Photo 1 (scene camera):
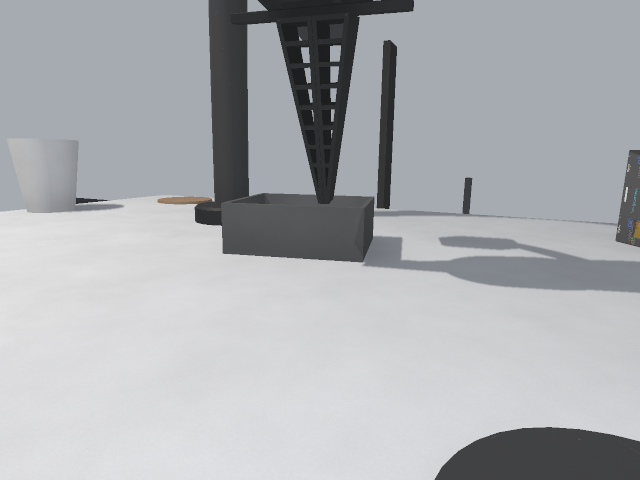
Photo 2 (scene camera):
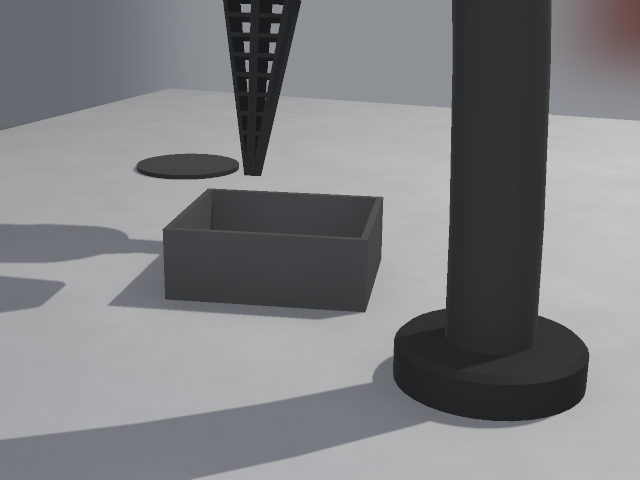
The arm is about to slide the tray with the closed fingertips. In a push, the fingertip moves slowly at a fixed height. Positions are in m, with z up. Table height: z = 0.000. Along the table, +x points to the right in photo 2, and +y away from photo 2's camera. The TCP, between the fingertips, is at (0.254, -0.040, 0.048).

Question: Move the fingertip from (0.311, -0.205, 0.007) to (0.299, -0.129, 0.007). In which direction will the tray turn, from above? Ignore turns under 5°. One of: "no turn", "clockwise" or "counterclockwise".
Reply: counterclockwise
